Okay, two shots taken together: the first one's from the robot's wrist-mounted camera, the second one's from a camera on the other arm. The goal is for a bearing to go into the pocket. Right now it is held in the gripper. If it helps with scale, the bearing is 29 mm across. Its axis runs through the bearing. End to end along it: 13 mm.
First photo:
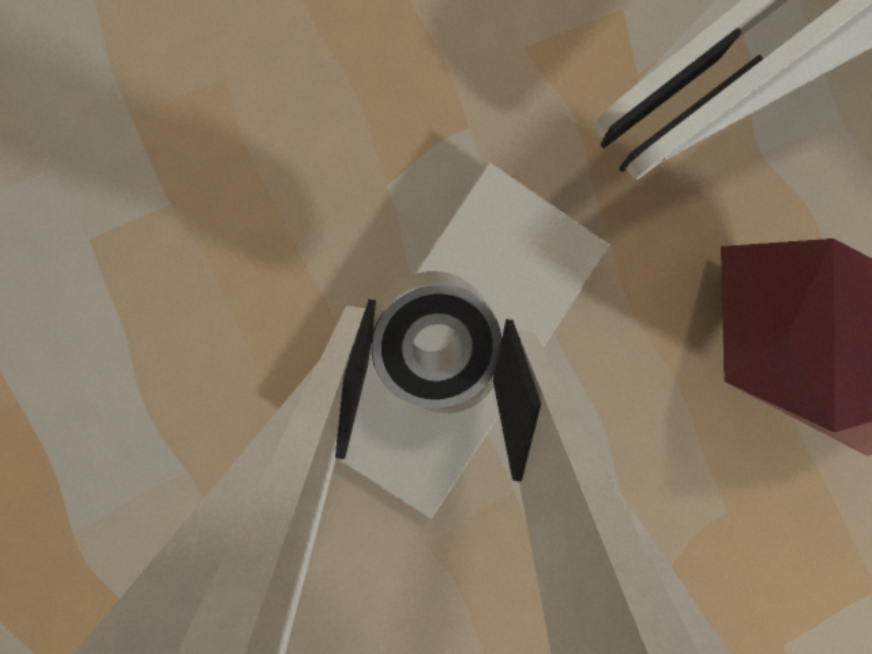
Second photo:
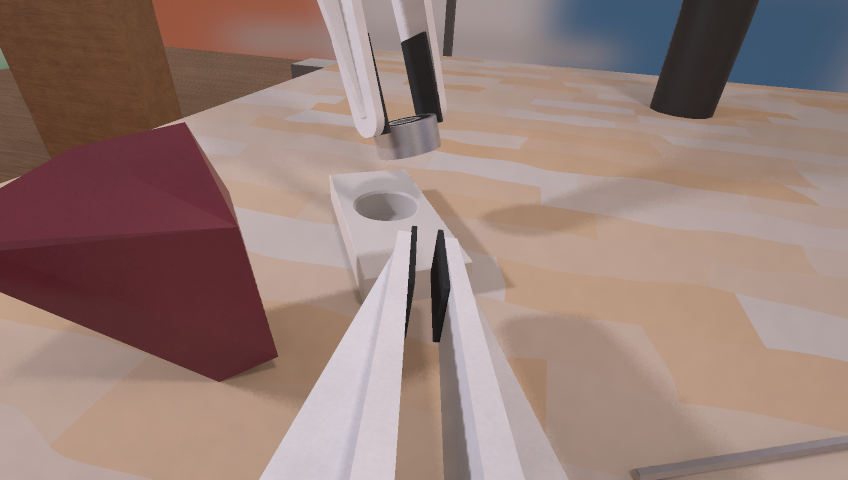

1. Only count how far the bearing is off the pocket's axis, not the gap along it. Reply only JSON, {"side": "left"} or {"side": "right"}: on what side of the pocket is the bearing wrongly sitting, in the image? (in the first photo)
{"side": "left"}
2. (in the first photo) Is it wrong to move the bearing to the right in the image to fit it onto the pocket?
No
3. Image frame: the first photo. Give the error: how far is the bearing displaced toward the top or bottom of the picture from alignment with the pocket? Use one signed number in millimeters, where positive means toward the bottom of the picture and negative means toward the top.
-8 mm
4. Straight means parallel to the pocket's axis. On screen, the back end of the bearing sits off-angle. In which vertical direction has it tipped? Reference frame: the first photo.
Down
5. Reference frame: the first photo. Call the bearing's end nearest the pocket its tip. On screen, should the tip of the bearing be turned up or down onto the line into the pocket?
down
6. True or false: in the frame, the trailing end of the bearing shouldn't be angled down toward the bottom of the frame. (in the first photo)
True
